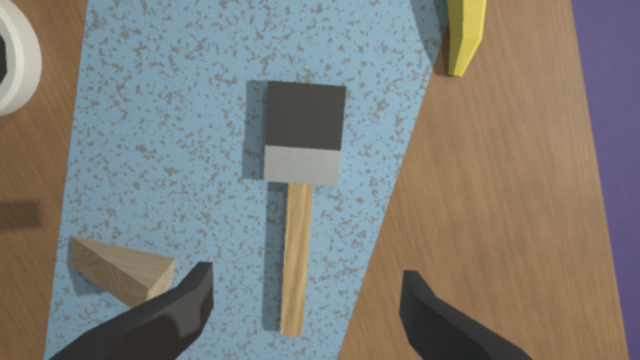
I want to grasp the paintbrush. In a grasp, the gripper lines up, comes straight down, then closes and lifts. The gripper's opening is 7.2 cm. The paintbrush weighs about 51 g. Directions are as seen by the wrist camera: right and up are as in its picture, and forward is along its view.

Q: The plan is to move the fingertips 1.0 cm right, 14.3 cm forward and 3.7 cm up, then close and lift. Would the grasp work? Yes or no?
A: No

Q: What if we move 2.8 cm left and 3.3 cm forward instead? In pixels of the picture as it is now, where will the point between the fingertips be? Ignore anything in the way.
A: (250, 269)

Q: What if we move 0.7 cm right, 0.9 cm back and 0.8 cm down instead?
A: (325, 316)

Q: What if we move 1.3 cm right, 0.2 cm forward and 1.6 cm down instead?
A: (340, 328)

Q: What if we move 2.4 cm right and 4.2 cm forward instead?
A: (358, 264)
